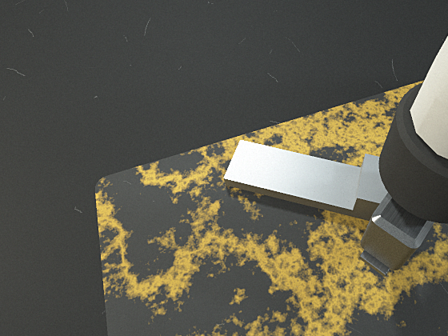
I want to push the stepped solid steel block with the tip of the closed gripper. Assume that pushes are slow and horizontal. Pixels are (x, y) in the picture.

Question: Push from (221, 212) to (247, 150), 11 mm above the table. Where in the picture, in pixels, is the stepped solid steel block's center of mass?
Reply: (326, 181)

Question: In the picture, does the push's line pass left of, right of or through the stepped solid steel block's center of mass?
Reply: Left of it

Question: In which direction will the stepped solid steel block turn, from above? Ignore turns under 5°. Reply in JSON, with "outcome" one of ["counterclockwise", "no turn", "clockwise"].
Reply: {"outcome": "clockwise"}
